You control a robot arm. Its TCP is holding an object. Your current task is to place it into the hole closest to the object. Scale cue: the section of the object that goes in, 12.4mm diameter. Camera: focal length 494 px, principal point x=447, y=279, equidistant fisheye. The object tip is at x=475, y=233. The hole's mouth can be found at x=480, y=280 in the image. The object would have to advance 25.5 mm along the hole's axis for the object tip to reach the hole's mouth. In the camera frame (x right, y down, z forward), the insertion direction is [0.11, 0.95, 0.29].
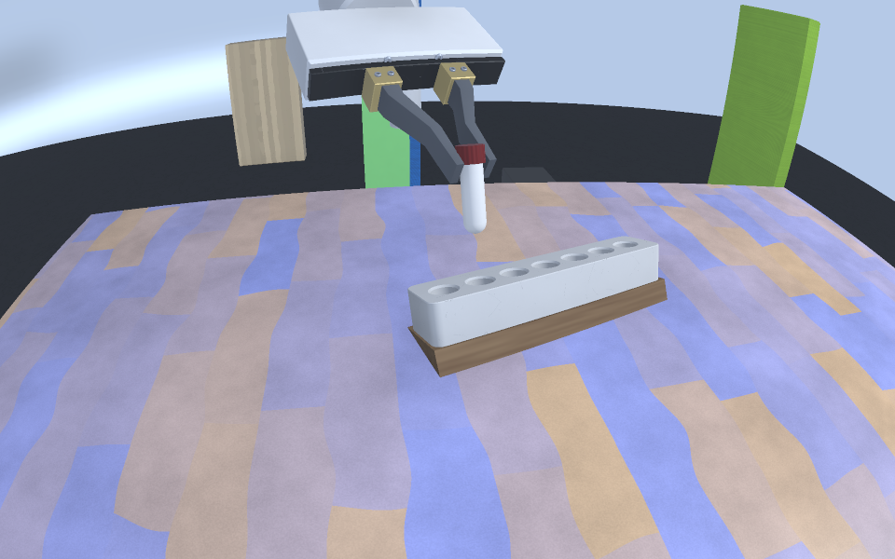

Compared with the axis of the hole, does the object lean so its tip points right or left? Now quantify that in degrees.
left, 2 degrees
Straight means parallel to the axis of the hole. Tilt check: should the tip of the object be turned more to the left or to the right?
right
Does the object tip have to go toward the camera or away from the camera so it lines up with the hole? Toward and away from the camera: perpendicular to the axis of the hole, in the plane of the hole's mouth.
toward
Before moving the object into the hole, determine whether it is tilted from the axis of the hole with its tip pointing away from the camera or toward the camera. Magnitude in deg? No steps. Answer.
away, 2 degrees
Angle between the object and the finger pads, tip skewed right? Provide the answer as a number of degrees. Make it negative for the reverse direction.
-1
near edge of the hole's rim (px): x=480, y=284
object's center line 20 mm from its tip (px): x=473, y=196
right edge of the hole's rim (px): x=493, y=279
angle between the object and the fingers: 48 degrees
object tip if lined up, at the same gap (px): x=475, y=234
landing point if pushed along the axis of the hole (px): x=480, y=278
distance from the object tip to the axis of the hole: 4 mm
